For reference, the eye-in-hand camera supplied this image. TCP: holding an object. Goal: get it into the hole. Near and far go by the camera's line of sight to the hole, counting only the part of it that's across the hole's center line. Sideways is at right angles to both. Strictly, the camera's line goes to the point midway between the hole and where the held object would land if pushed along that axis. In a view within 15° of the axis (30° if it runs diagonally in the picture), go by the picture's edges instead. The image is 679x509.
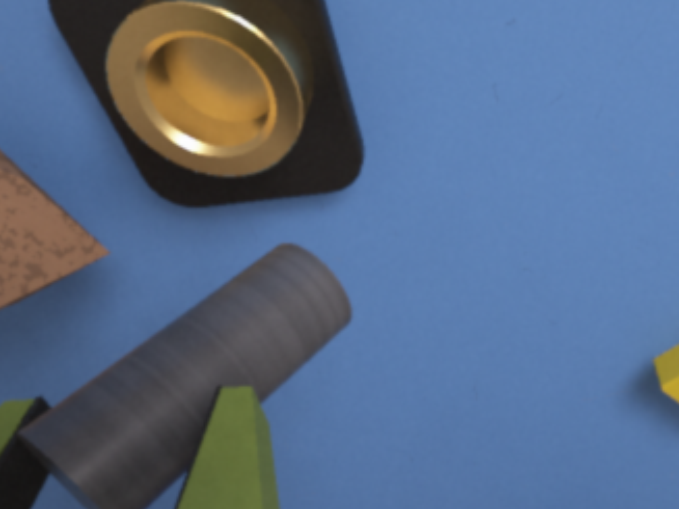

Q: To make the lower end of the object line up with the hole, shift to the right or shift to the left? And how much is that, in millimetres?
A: left, 34 mm

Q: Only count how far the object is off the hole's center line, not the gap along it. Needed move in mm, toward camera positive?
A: 12 mm

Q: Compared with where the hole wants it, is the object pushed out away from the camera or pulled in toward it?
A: Pushed out

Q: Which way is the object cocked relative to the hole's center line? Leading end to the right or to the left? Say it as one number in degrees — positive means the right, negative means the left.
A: +30

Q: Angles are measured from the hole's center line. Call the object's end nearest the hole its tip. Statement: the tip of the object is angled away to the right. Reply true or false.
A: true
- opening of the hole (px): (206,98)
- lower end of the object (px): (311,287)
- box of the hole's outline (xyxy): [142, 39, 268, 150]
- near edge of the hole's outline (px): (222,47)
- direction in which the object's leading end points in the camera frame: [0.54, -0.56, 0.62]
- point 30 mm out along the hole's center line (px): (161,172)
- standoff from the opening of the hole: 34 mm
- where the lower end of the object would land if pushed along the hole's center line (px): (333,196)
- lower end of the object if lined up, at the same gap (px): (154,182)
